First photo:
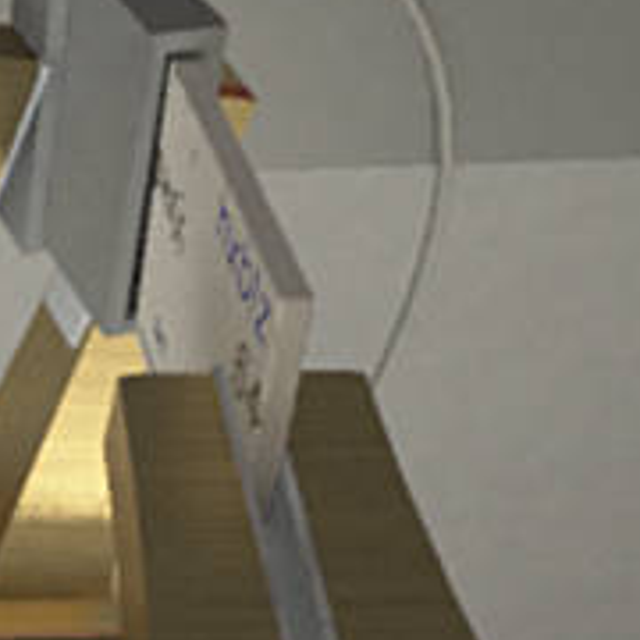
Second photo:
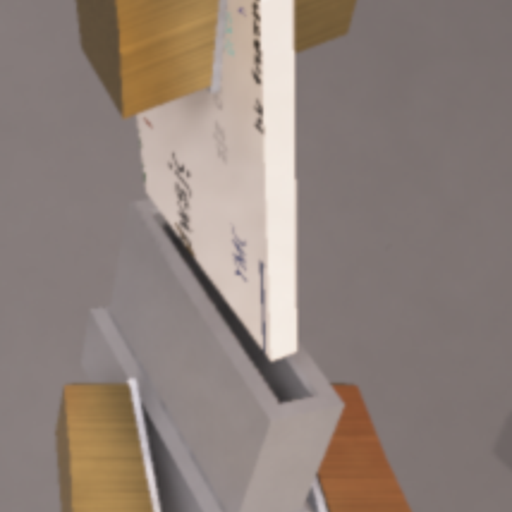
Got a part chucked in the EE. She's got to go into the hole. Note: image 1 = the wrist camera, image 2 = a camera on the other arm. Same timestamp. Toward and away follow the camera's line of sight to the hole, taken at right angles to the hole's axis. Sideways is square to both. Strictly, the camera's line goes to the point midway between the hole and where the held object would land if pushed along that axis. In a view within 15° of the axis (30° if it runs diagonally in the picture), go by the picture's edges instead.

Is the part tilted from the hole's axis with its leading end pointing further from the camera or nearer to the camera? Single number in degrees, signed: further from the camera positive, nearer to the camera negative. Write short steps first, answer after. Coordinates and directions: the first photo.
If it were straight, the part would be seen about 43° from end-on
It's seen about 33° from end-on
Its back end leans 43 - 33 = 10° nearer to the camera, so its leading end points further from the camera
Answer: 10

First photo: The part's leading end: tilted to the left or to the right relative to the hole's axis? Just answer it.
Right

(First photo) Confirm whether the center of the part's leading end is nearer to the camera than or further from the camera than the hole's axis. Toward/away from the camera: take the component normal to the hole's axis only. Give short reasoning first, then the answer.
The first photo: leading end at [165, 202], hole at [163, 191]
The second photo: leading end at [215, 266], hole at [227, 294]
Let g be the gap along the axis, d the offset away from the first photo's camera, and s the offset to the right in the first photo
s ≈ -0.4 mm
In the first photo it looks 0.7 mm out along the axis: 0.68 g + 0.74 d = 0.7
In the second photo it looks 2.1 mm out along the axis: 0.75 g - 0.19 d + 0.63 s = 2.1
Solving: g = 2.7 mm, d = -1.6 mm
Answer: Nearer

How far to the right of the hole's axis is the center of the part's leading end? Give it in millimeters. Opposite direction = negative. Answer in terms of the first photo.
-0.4

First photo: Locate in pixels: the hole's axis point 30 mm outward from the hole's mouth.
[352, 434]

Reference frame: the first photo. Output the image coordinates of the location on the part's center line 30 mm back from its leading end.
[259, 441]

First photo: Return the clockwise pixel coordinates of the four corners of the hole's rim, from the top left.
[169, 54], [204, 49], [158, 313], [127, 318]

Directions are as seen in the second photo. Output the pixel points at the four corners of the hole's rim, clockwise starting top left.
[153, 211], [181, 205], [313, 393], [280, 400]

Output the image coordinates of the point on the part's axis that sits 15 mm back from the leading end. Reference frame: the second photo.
[204, 124]

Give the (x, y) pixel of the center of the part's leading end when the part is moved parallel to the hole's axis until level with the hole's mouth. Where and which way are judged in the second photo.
[209, 290]

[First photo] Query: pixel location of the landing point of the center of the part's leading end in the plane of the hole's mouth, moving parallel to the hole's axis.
[150, 183]
